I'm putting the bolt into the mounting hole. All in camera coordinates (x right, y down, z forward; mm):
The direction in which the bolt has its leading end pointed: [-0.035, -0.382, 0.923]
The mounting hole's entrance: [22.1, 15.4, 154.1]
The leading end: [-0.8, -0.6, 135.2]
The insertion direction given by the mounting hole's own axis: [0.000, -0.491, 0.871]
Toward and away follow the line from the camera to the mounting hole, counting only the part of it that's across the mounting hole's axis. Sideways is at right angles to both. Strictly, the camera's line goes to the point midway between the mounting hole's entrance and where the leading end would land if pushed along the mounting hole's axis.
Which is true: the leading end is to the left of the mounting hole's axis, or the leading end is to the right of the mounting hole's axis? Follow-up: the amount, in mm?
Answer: 19.5 mm left
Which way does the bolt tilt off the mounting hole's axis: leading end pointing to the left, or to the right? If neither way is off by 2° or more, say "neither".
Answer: left
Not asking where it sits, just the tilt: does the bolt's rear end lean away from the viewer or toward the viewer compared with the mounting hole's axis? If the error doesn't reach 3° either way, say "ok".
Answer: toward
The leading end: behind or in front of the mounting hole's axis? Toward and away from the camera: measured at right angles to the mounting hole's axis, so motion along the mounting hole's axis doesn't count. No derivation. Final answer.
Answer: in front
